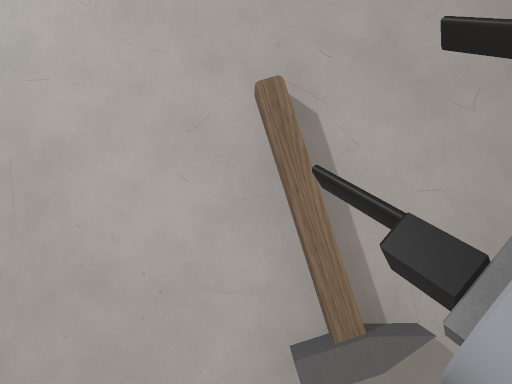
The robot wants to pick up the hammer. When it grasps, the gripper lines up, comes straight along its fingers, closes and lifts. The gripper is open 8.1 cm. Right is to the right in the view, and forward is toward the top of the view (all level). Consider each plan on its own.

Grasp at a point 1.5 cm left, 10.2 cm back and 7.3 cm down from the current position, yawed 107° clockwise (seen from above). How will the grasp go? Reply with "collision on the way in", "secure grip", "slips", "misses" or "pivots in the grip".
collision on the way in

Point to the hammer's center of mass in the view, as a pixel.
[343, 335]

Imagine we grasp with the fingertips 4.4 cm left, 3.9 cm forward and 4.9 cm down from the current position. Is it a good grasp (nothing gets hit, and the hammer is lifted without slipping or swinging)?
No.

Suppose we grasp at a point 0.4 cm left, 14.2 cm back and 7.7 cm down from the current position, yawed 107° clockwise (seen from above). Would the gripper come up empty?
No.

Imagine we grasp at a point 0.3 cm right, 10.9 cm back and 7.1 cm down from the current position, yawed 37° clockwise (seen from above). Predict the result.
It's held firmly, and lifts cleanly.
